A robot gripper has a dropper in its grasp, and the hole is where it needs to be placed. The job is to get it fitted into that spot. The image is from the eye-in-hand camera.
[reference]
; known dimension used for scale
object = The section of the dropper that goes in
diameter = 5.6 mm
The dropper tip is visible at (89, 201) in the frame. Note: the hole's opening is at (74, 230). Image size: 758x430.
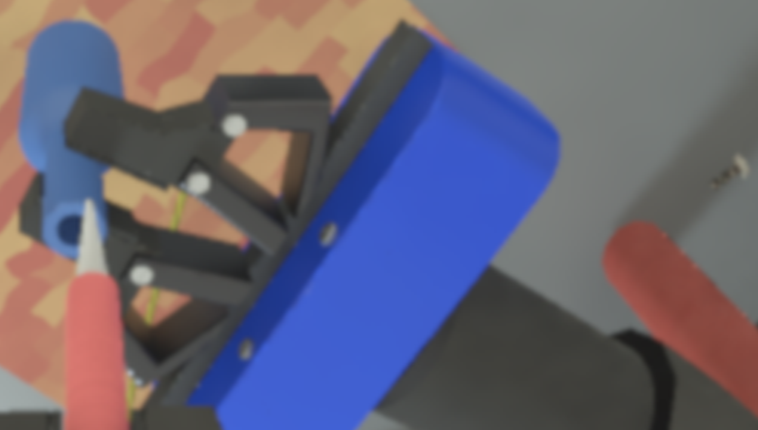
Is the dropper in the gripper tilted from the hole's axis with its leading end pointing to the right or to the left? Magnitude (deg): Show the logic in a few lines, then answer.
Leading end at (89, 201)
50 mm back along its center line: (93, 325)
If it were straight, that would be at (94, 347)
The difference has a component of 0.4 px to the left
At about 6.67 px/mm, that's 0.4 / 6.67 = 0.1 mm
Its rear end leans asin(0.1 / 50) = 0° that way
Final answer: 0°

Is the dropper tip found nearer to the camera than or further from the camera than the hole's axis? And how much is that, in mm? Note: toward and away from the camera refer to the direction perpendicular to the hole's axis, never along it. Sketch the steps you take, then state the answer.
Leading end at (89, 201), hole at (74, 230)
Gap along the axis ≈ 2.1 mm
Pushed straight in, it lands at (89, 197)
Its miss has a component of 33.1 px nearer to the camera
Scale that way ≈ 4.58 px/mm
Offset = 33.1 / 4.58 = 7.2 mm
Final answer: Nearer, 7.2 mm

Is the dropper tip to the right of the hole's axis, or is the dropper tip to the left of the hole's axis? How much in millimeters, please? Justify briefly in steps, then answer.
Leading end at (89, 201), hole at (74, 230)
Gap along the axis ≈ 2.1 mm
Pushed straight in, it lands at (89, 197)
Its miss has a component of 15.4 px to the right
Scale that way ≈ 5.19 px/mm
Offset = 15.4 / 5.19 = 3.0 mm
Final answer: Right, 3.0 mm

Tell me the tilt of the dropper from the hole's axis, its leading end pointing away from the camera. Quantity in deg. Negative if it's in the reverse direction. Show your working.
Leading end at (89, 201)
50 mm back along its center line: (93, 325)
If it were straight, that would be at (94, 347)
The difference has a component of 22.0 px nearer to the camera
At about 5.55 px/mm, that's 22.0 / 5.55 = 4.0 mm
Its rear end leans asin(4.0 / 50) = 5° that way, so its leading end points further from the camera
Final answer: 5
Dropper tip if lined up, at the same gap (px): (74, 235)
